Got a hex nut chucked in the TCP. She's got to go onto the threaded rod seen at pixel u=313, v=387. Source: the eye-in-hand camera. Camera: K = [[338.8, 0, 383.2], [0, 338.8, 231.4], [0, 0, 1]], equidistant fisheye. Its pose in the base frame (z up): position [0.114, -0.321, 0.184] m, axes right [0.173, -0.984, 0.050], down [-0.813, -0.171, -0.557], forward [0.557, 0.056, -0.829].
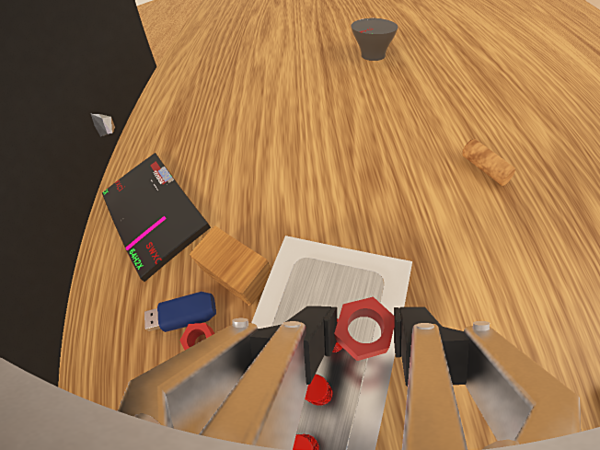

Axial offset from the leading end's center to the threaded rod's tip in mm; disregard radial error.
Unclear when looking along the axis: about 7 to 21 mm. A side view would settle it.
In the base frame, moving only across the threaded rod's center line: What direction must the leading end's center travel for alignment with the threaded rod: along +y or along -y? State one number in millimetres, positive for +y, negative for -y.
15.9
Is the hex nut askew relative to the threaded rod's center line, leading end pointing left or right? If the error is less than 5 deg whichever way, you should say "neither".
neither
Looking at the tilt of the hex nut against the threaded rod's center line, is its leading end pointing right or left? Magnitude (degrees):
3 deg left
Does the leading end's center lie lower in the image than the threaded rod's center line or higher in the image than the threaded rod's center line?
Higher
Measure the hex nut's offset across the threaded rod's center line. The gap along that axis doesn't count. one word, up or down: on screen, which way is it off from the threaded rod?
up
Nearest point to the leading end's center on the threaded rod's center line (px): [307, 382]
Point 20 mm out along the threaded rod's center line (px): [304, 379]
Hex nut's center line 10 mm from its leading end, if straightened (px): [364, 324]
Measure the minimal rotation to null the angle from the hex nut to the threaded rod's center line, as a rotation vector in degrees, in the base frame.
[-4, 2, 0]
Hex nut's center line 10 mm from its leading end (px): [365, 325]
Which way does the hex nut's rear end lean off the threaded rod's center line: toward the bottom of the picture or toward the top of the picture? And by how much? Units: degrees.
2 deg down
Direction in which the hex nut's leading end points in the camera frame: [-0.11, 0.52, 0.85]
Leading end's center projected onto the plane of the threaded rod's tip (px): [364, 342]
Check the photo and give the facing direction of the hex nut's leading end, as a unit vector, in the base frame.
[0.03, 0.06, -1.00]
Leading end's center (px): [364, 332]
